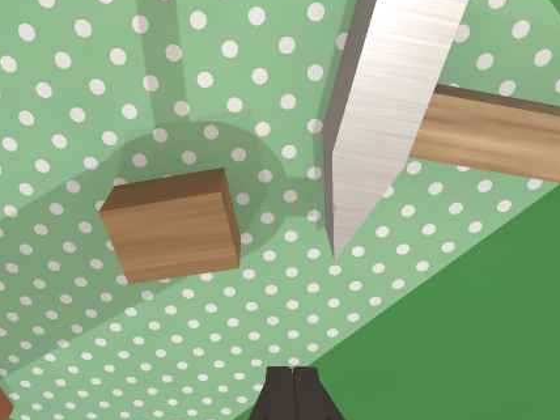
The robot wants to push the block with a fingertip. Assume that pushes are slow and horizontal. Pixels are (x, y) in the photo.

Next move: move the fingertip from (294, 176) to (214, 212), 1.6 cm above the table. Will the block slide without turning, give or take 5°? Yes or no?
Yes
